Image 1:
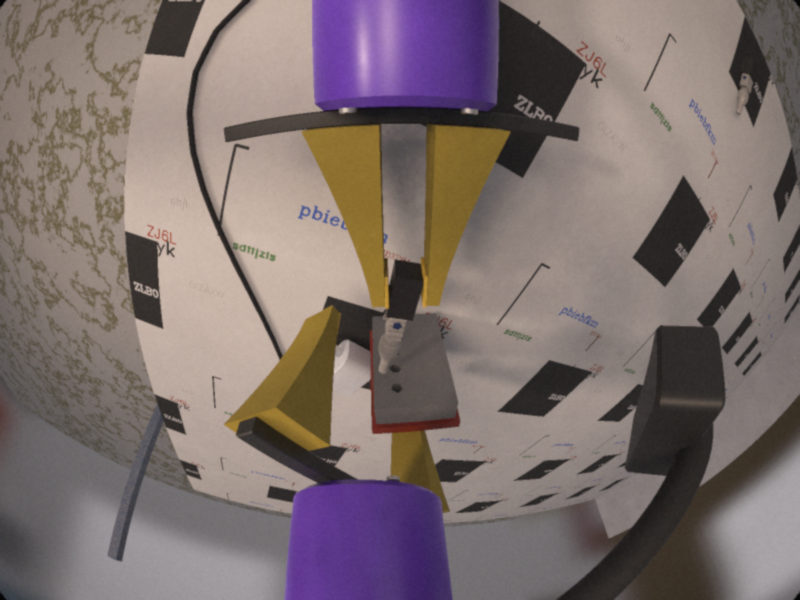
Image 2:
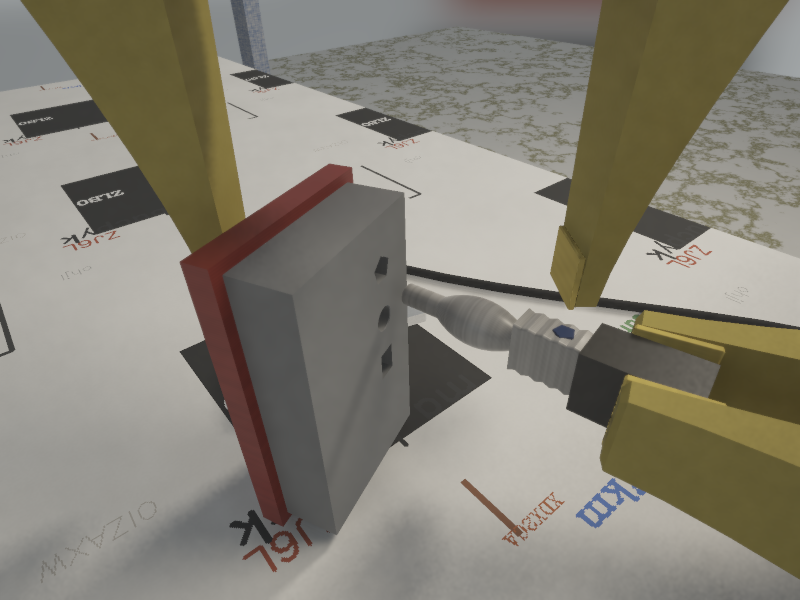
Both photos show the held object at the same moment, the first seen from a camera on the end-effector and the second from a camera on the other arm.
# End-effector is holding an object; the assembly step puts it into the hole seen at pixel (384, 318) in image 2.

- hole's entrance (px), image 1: (395,368)
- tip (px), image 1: (383,370)
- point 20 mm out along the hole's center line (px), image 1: (394,343)
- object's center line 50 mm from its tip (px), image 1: (401,298)
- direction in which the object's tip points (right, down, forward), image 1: [-0.20, 0.79, 0.58]
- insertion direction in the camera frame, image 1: [0.01, 0.80, 0.60]
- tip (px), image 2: (408,293)
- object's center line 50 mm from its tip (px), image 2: (614,378)
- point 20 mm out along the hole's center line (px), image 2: (463,340)
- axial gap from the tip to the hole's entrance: 3.1 mm
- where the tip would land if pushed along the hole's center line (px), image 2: (396,290)
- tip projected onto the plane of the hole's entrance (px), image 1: (383,374)

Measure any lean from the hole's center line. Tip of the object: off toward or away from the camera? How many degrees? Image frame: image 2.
Away, 9.7°

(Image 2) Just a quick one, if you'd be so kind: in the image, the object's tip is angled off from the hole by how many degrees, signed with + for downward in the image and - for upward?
-7.1°

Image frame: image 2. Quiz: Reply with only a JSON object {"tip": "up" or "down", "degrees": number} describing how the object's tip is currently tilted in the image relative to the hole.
{"tip": "up", "degrees": 7.1}

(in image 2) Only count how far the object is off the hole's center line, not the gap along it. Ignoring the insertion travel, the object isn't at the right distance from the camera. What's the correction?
Bring it closer to the camera.

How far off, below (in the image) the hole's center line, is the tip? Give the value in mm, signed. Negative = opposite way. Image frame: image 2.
-7.3

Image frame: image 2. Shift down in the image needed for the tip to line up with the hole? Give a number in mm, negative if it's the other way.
7.3

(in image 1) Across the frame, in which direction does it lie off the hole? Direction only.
left

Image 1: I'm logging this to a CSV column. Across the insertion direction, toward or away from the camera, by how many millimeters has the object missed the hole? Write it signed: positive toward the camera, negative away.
3.8

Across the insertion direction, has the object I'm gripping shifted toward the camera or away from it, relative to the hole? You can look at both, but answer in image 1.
It has shifted toward the camera.
